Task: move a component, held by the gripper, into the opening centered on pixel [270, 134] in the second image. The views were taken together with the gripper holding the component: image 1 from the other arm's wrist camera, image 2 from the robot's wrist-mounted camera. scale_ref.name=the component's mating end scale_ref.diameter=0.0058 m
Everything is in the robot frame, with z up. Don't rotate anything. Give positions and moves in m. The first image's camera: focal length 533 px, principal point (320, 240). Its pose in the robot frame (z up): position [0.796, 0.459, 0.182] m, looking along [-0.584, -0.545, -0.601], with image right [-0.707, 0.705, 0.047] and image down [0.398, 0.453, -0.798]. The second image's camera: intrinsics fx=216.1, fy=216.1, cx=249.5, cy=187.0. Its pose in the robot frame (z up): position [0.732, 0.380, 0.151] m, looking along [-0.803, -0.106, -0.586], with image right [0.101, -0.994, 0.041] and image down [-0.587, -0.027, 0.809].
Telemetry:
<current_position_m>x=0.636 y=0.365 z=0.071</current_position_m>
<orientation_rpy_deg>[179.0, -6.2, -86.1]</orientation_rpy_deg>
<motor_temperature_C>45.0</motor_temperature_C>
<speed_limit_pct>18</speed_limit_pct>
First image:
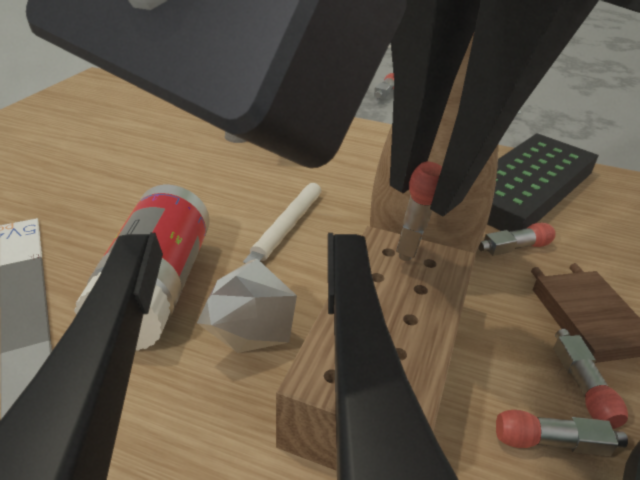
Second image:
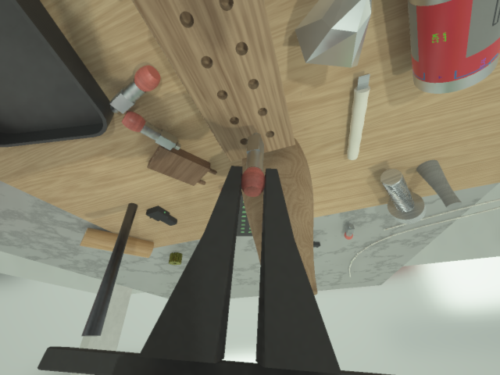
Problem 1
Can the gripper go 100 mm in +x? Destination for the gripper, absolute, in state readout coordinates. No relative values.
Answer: x=0.736 y=0.365 z=0.071
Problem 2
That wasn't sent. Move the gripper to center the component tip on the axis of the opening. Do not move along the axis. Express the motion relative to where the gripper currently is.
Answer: x=-0.002 y=-0.010 z=0.000
